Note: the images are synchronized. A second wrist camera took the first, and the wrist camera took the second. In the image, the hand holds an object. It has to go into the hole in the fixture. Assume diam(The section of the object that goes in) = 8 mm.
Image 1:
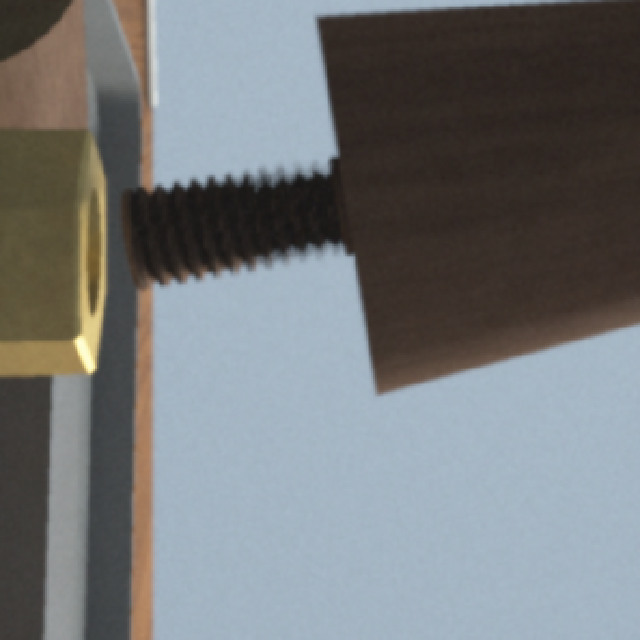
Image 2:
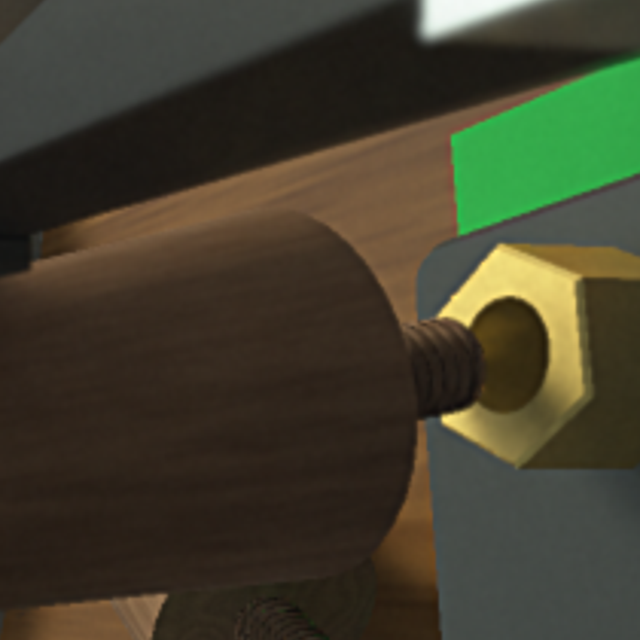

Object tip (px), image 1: (131, 240)
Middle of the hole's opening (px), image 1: (94, 252)
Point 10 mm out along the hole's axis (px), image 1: (237, 251)
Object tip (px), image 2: (450, 364)
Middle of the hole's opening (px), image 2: (504, 355)
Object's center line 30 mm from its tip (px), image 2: (117, 422)
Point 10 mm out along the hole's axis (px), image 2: (390, 352)
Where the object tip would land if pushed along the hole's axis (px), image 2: (476, 365)
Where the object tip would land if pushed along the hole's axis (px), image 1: (98, 240)

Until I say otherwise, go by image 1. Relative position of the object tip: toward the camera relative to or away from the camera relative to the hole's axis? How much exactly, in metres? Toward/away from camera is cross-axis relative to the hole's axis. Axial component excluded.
Away, 0.003 m

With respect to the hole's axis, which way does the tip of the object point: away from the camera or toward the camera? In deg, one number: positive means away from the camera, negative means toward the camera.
3.3

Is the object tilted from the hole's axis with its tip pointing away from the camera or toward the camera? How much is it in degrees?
Away, 3.3°

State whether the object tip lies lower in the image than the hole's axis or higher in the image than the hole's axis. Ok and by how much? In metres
Higher, 0.001 m

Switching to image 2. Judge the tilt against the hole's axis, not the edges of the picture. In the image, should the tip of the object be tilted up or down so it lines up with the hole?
down

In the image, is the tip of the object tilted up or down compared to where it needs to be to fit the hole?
up
